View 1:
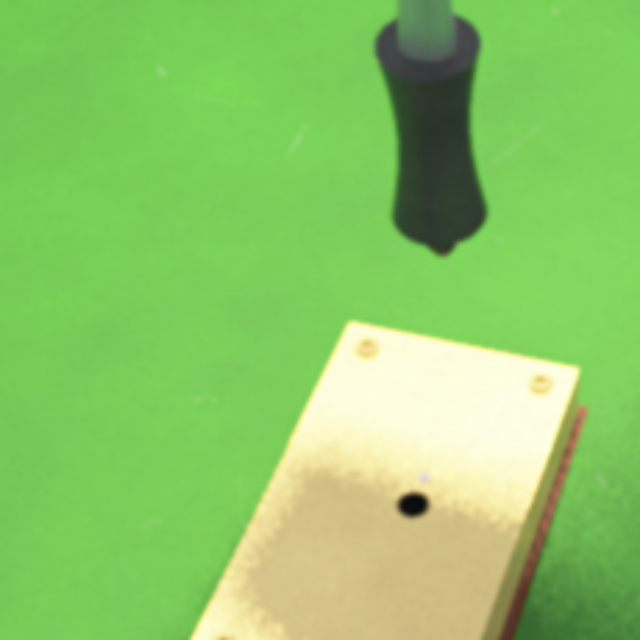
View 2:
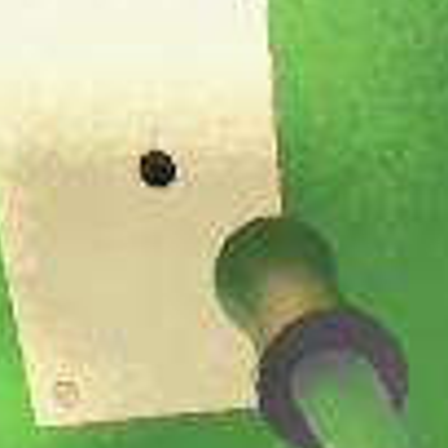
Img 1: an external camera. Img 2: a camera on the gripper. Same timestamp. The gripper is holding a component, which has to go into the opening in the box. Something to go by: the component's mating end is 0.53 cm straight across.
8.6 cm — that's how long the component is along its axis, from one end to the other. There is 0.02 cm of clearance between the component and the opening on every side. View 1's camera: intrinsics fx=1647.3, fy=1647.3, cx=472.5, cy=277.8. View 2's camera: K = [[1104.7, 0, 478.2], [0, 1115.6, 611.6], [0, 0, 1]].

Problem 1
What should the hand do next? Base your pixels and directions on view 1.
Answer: Tilt the component's rear end 3 deg away from the camera, pivoting on its tip. Move the component 0.88 cm left and 0.32 cm away from the camera. Then slide it straight in.
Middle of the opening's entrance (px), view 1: (413, 504)
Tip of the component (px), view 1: (442, 250)
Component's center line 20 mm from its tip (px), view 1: (435, 149)
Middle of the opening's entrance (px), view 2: (157, 169)
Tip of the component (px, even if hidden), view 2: (264, 258)
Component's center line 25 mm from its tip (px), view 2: (305, 332)
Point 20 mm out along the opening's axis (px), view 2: (163, 194)
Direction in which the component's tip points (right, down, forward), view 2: [-0.31, -0.53, 0.79]
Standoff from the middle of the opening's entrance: 6.29 cm
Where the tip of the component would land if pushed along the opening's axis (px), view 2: (216, 163)
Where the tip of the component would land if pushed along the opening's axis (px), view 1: (466, 513)

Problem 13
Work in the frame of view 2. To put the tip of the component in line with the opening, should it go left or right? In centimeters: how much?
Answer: 0.94 cm left

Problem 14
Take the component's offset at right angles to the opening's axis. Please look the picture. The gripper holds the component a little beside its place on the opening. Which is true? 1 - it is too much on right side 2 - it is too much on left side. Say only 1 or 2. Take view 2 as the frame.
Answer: 1
